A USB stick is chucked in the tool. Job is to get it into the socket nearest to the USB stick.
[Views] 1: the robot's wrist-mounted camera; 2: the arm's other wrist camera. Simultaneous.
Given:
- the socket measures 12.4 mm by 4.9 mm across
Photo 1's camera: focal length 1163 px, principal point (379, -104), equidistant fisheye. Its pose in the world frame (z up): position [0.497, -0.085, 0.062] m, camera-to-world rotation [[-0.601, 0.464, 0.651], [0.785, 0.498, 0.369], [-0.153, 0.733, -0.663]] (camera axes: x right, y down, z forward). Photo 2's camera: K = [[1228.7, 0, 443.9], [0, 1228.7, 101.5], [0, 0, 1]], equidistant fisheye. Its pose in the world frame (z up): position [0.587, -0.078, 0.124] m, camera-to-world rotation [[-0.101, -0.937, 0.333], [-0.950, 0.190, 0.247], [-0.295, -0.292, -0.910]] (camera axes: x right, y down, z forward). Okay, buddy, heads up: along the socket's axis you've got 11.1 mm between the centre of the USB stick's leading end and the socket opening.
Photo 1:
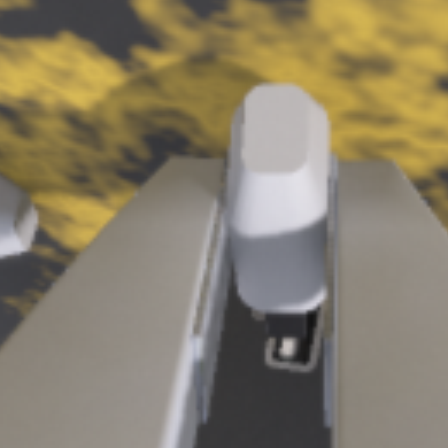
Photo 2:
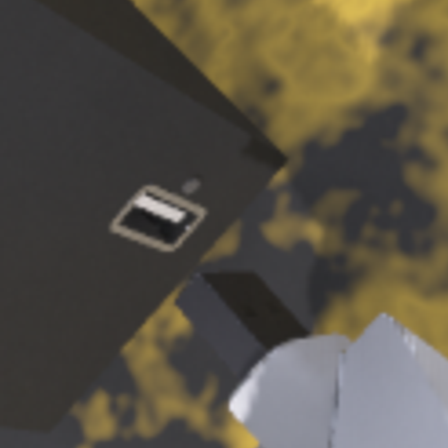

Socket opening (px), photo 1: (298, 319)
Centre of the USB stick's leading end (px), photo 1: (288, 295)
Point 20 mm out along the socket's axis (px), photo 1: (281, 256)
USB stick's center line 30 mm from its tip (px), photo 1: (277, 156)
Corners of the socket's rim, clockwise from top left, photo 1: (289, 274), (325, 279), (308, 365), (271, 360)
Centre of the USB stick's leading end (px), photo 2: (214, 285)
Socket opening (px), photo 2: (159, 219)
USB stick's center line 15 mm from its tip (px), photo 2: (305, 389)
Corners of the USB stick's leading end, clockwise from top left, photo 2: (197, 271), (254, 269), (229, 297), (171, 302)
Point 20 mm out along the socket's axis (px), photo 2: (272, 343)
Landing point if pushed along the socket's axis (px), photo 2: (153, 217)
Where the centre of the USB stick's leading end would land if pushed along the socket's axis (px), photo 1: (297, 328)
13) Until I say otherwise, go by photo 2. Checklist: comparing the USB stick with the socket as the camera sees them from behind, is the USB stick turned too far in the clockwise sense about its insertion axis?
No
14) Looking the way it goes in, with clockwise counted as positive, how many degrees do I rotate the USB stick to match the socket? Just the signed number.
+10
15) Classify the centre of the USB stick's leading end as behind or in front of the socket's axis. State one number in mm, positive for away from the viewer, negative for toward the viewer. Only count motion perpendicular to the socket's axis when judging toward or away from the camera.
-1.3
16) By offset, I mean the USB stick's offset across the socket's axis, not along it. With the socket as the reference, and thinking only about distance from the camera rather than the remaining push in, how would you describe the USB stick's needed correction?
Further from the camera
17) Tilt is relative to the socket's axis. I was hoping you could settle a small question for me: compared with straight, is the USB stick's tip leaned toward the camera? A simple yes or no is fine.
Yes
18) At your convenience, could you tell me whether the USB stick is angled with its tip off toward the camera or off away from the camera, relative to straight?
Toward
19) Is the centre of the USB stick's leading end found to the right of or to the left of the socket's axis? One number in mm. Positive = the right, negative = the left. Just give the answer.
-0.4
